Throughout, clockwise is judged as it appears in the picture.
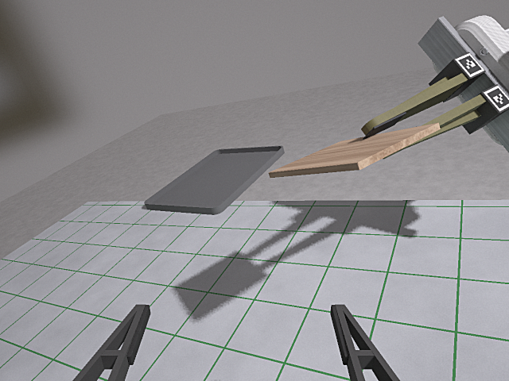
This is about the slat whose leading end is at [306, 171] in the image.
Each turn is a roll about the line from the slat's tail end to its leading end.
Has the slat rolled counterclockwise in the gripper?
no
